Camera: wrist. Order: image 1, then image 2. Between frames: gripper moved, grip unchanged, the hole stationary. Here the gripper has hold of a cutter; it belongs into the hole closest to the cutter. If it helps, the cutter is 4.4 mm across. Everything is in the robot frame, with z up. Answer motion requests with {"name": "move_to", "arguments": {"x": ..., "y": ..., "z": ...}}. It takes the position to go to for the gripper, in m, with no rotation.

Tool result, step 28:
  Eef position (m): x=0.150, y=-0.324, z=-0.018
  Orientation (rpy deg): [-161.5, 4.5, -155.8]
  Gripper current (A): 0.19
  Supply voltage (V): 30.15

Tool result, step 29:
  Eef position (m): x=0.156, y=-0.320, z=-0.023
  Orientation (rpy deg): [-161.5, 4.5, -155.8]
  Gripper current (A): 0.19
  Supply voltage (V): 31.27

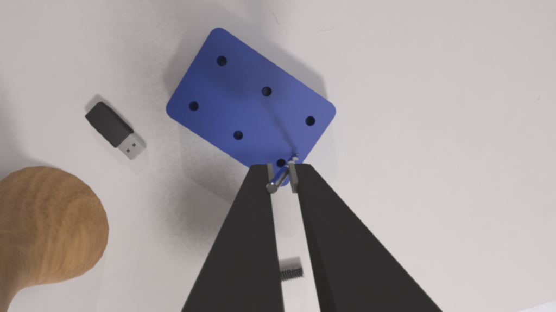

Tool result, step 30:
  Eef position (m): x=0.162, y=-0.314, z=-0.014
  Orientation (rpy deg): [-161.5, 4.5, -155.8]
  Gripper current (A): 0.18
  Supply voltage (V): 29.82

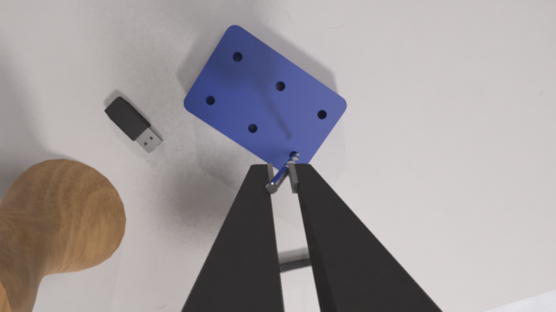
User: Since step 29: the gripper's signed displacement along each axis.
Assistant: x=0.006, y=0.006, z=0.009
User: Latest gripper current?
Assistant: 0.18 A
